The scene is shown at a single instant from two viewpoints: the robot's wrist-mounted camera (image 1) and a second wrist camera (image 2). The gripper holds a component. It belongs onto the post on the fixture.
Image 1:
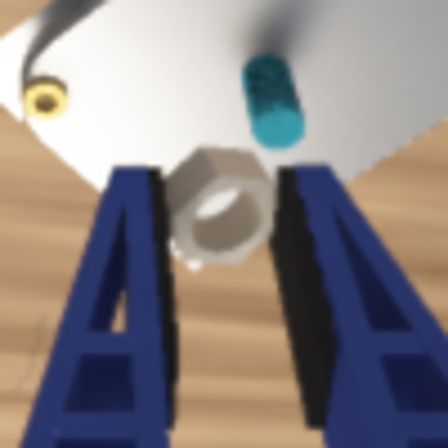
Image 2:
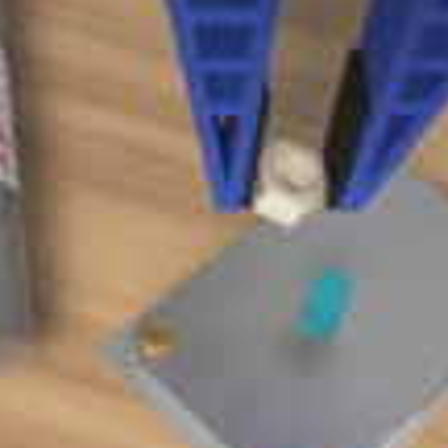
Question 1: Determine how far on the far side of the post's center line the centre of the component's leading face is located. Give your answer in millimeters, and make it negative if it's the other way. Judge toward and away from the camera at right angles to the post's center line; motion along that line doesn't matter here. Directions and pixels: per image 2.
2

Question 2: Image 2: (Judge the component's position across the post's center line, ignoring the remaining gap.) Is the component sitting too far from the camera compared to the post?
Yes
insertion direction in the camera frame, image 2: [0.00, 0.50, 0.86]
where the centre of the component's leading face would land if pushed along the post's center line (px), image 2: (264, 256)
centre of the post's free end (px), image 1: (279, 130)
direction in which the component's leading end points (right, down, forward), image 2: [-0.27, 0.49, 0.83]
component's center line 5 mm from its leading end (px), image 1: (227, 221)
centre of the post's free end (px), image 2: (331, 287)
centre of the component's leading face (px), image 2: (278, 193)
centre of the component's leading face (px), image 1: (207, 188)
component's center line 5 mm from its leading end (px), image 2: (293, 172)
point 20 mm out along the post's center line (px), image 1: (310, 254)

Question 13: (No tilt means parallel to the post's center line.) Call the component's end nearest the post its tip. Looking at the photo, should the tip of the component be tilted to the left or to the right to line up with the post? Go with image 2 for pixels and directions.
To the right.

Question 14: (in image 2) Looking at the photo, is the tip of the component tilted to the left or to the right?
To the left.
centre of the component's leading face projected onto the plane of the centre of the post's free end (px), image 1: (193, 89)
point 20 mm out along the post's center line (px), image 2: (357, 212)

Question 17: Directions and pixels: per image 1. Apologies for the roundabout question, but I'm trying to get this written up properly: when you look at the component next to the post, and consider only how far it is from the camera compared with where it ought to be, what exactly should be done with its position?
Move it farther from the camera

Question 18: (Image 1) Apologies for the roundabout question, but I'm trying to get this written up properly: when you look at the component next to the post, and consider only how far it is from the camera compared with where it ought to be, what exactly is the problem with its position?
It's too close to the camera

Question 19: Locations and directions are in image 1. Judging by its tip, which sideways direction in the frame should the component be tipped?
Right

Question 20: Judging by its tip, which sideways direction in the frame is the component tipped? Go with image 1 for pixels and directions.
Left
